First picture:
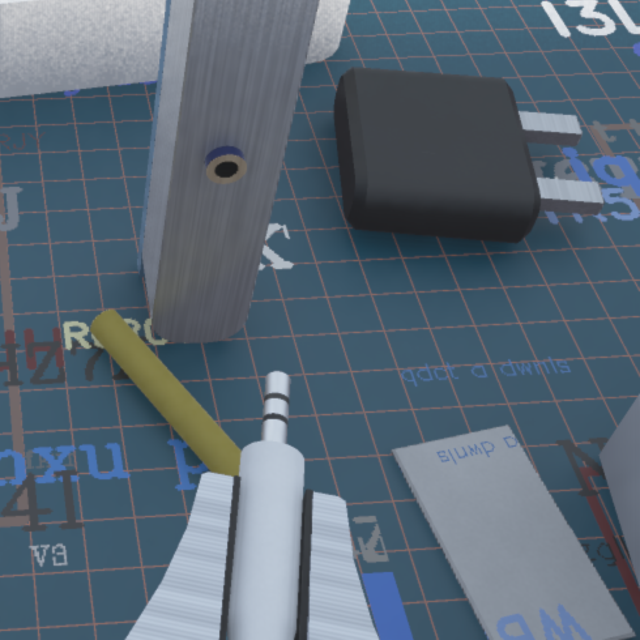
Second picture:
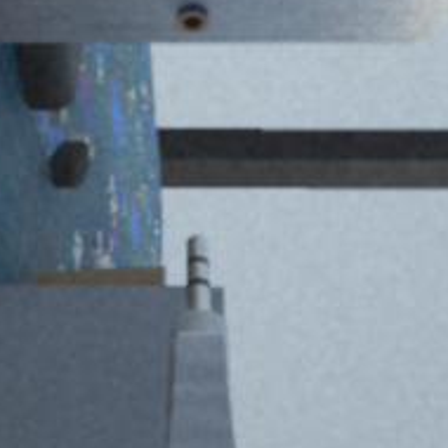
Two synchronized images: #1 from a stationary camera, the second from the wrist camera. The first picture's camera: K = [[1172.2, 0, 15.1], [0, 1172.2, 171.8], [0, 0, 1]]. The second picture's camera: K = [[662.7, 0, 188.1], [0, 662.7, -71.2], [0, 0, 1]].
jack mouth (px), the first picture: (226, 169)
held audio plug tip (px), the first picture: (278, 376)
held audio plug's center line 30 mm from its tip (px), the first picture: (264, 566)
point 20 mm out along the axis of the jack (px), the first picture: (246, 258)
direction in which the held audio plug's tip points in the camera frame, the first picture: [0.21, -0.69, 0.69]
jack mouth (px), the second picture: (192, 22)
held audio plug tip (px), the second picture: (197, 238)
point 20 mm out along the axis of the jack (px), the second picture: (192, 108)
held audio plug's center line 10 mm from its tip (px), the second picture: (198, 299)
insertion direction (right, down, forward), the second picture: [0.01, -0.69, 0.72]
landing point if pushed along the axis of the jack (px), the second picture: (196, 24)
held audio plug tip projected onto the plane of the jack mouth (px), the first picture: (230, 166)
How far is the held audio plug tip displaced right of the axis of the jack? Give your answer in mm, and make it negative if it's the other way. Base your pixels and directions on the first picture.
0.8
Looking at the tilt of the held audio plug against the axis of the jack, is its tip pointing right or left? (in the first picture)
right
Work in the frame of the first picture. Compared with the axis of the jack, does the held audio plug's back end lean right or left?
left
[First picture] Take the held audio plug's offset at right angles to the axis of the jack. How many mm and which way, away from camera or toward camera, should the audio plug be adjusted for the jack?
0.6 mm away from the camera.
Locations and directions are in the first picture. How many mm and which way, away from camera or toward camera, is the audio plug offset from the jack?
0.6 mm toward the camera.
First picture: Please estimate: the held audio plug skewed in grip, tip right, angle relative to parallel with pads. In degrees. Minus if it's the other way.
0.0
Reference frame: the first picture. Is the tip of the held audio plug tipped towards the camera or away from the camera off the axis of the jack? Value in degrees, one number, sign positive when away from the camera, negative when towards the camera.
4.3
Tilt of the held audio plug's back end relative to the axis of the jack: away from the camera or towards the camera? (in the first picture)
towards
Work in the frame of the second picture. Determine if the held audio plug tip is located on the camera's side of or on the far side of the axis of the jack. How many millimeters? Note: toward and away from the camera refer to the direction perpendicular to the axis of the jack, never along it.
far side, 0.6 mm
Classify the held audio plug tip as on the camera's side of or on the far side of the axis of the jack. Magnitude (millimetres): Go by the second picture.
far side, 0.6 mm
